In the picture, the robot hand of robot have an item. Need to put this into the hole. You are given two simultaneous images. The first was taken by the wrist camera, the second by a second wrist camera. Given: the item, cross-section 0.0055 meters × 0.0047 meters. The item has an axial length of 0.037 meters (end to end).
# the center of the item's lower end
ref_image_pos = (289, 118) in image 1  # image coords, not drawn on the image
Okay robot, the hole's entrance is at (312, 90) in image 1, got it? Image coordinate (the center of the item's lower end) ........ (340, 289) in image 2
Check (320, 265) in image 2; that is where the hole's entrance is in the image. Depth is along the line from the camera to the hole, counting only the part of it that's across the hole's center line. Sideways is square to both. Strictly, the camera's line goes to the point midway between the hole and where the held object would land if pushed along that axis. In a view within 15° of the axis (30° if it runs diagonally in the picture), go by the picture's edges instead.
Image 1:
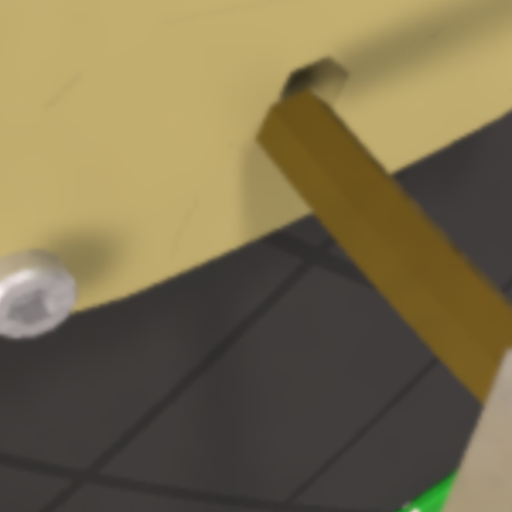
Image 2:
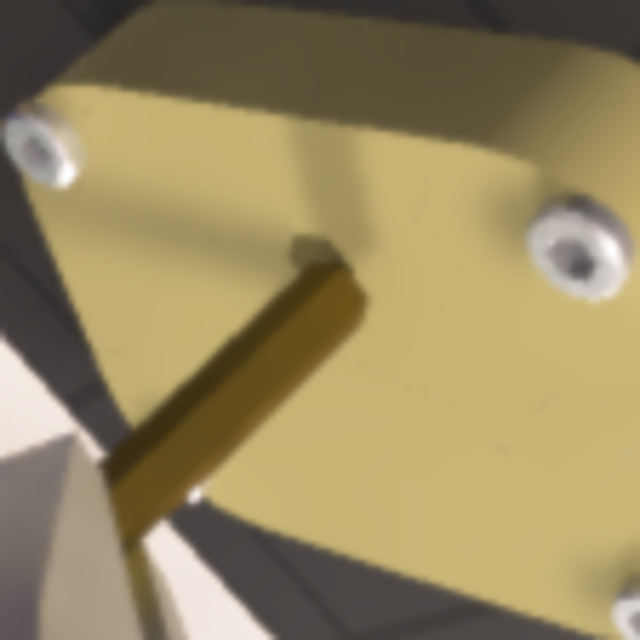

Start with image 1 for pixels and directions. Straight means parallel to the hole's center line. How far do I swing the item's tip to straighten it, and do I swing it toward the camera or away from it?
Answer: 3°, away from the camera

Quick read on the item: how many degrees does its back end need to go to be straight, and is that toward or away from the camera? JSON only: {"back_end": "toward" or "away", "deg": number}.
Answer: {"back_end": "toward", "deg": 3}

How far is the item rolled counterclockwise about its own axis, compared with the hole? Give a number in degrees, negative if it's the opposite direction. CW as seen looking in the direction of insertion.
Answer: 2

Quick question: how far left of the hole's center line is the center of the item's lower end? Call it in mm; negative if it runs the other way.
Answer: 2.3

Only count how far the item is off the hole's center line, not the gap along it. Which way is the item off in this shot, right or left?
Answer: It's off to the left.

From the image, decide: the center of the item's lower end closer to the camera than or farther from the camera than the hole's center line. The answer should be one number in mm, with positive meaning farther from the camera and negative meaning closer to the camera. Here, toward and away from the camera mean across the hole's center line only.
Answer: -1.4

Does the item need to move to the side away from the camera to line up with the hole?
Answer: Yes
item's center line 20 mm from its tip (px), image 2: (150, 473)
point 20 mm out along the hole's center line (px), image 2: (138, 455)
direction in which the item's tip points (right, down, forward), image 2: [0.66, -0.53, 0.53]
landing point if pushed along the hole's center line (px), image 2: (353, 275)
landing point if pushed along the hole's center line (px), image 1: (276, 102)

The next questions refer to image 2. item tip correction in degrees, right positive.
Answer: -2

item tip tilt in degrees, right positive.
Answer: 2
